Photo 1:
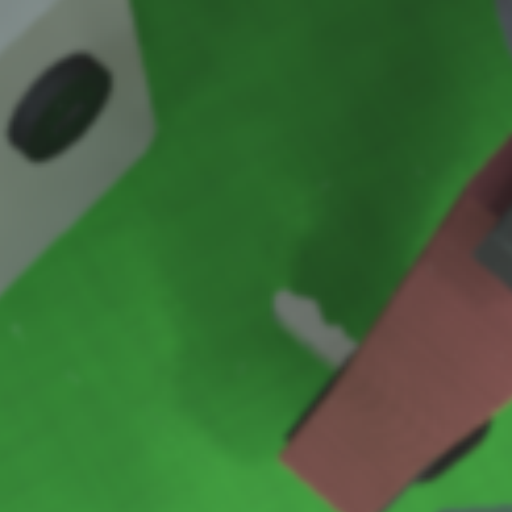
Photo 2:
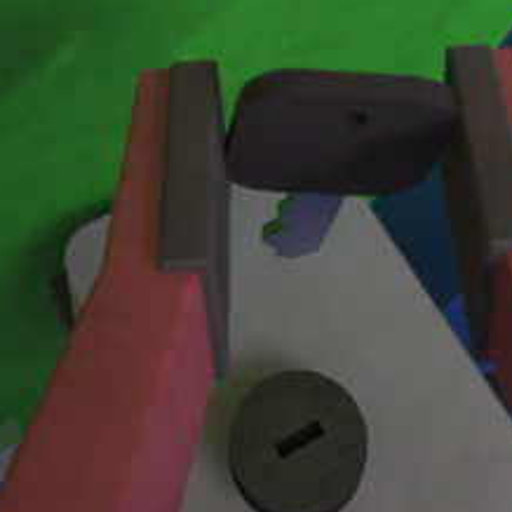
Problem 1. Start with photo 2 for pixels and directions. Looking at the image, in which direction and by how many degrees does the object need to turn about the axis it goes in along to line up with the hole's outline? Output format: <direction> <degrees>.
counterclockwise 27
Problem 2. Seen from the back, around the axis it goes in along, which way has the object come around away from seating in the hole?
Clockwise
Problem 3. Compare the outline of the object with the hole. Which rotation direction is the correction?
Counterclockwise
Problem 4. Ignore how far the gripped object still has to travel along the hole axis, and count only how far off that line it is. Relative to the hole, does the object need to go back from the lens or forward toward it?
Forward toward the lens, 5 mm.
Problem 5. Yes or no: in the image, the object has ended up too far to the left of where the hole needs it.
Yes
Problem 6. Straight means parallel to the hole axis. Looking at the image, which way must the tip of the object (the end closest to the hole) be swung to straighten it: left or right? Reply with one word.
right
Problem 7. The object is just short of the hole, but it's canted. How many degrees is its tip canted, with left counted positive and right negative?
+8°
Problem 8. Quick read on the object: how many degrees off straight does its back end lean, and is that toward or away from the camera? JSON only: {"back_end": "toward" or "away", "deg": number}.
{"back_end": "toward", "deg": 6}
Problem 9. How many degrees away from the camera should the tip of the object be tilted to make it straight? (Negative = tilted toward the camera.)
-6°
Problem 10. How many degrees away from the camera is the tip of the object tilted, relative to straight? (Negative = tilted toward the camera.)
6°
